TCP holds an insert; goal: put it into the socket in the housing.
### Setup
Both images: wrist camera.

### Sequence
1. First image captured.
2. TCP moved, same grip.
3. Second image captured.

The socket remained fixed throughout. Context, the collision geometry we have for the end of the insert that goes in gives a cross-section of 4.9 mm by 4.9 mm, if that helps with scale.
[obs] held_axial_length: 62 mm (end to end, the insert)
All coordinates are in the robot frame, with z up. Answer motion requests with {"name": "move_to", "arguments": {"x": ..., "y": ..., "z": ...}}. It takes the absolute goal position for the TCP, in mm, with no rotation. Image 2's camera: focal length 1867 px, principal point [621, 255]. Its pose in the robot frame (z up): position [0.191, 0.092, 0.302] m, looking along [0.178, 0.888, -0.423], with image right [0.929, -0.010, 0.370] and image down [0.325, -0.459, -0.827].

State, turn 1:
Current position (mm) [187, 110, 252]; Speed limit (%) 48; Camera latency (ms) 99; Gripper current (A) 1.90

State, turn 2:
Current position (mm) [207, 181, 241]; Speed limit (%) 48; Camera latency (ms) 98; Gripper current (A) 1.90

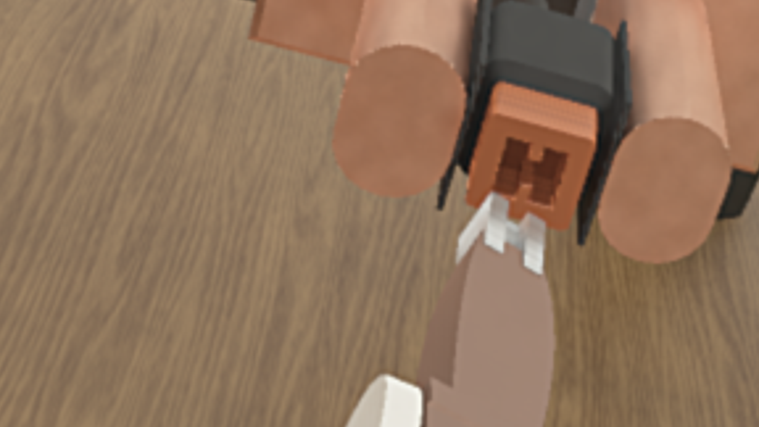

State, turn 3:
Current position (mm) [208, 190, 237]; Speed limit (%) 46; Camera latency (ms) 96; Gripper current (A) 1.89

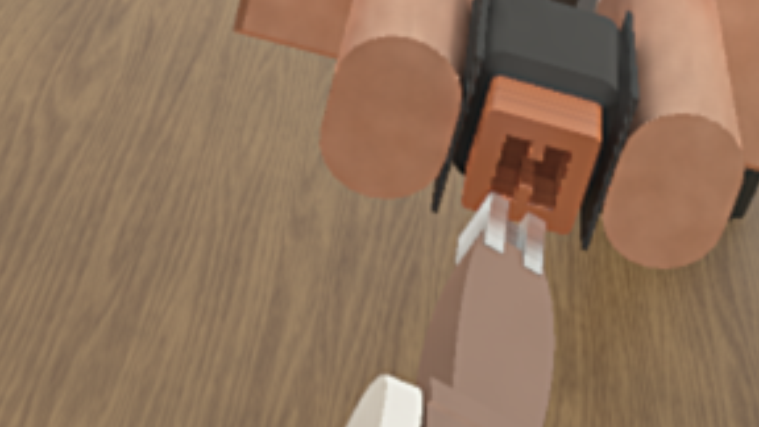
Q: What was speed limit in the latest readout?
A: 46%
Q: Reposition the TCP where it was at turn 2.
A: {"name": "move_to", "arguments": {"x": 207, "y": 181, "z": 241}}
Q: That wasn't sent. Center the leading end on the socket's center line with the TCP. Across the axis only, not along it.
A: {"name": "move_to", "arguments": {"x": 210, "y": 190, "z": 238}}
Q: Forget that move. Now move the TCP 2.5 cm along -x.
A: {"name": "move_to", "arguments": {"x": 183, "y": 190, "z": 237}}
